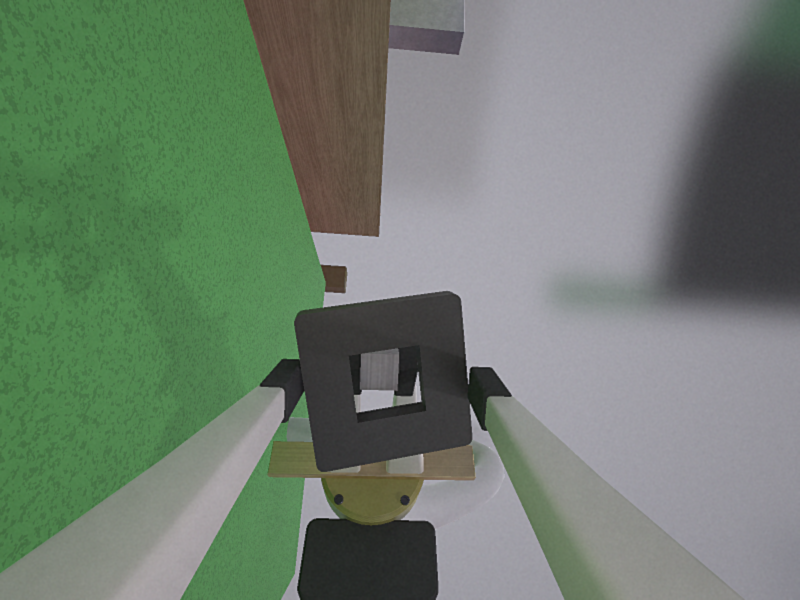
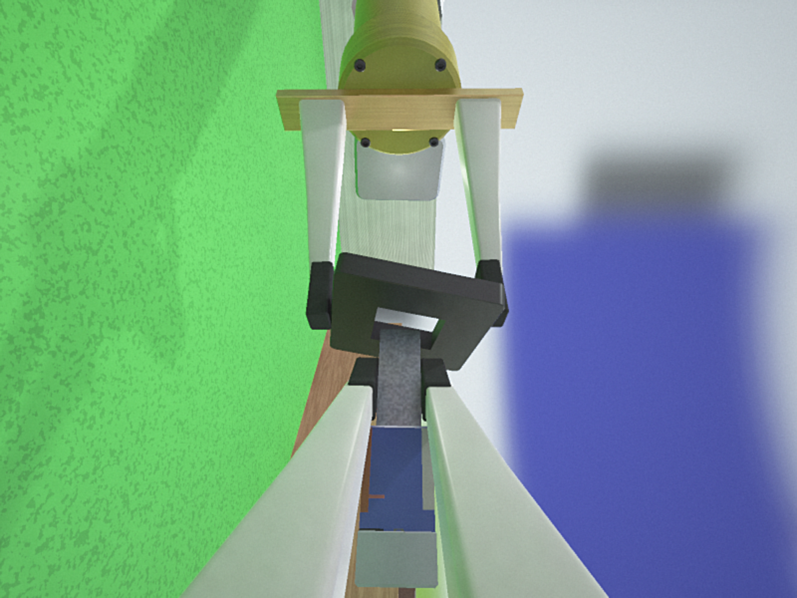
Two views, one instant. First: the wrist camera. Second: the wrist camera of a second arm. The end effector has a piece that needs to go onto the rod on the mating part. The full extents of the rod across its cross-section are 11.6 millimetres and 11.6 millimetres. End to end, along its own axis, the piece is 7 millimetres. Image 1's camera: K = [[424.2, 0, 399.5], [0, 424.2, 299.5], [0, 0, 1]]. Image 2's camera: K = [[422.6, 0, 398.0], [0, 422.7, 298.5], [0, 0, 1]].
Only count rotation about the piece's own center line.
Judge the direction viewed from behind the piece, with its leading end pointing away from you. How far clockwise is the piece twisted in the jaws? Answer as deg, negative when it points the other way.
-9

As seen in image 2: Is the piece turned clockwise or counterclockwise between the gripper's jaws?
Clockwise

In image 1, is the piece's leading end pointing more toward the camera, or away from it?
Away

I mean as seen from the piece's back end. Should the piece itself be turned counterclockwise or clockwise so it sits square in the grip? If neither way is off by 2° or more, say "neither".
Clockwise

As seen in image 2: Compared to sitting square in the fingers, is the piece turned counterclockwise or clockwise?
Clockwise
